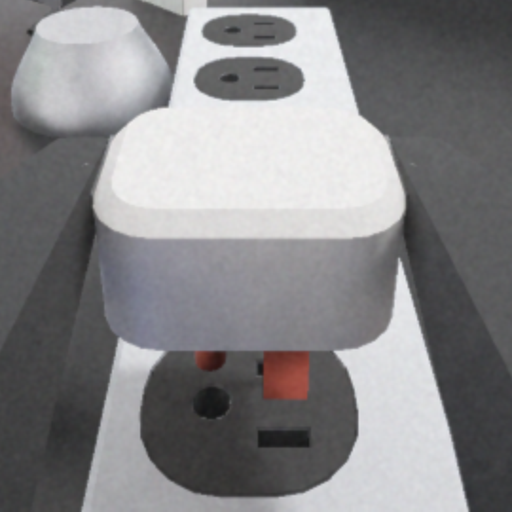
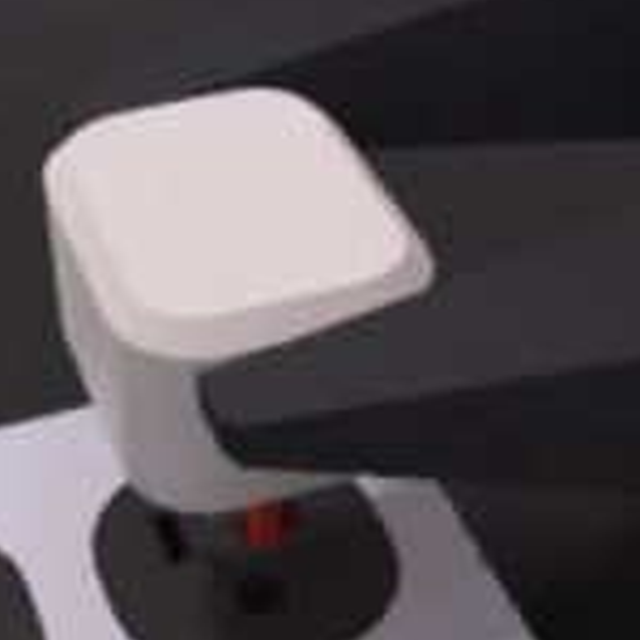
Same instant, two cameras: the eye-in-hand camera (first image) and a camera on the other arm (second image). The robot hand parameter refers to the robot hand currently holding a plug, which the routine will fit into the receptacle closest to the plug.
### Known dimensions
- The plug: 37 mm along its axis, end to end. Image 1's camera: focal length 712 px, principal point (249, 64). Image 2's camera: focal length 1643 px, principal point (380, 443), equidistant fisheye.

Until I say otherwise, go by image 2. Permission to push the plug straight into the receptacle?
Yes. It's lined up and straight, so guide it straight in.
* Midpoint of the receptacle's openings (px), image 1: (249, 400)
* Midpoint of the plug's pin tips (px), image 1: (249, 361)
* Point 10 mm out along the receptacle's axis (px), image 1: (249, 354)
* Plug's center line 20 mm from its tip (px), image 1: (249, 256)
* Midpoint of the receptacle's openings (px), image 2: (243, 552)
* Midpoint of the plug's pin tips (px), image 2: (242, 493)
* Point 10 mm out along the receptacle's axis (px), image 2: (240, 485)
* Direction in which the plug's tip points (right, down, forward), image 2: [-0.02, 0.74, 0.67]
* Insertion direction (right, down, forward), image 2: [-0.02, 0.74, 0.67]
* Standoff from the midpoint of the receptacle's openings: 8.7 mm
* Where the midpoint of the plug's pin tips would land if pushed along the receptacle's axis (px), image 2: (245, 551)
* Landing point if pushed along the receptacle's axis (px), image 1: (249, 401)

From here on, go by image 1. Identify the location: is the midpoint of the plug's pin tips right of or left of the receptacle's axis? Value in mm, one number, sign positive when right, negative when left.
0.0

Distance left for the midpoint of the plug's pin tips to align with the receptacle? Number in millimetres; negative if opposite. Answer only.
0.0
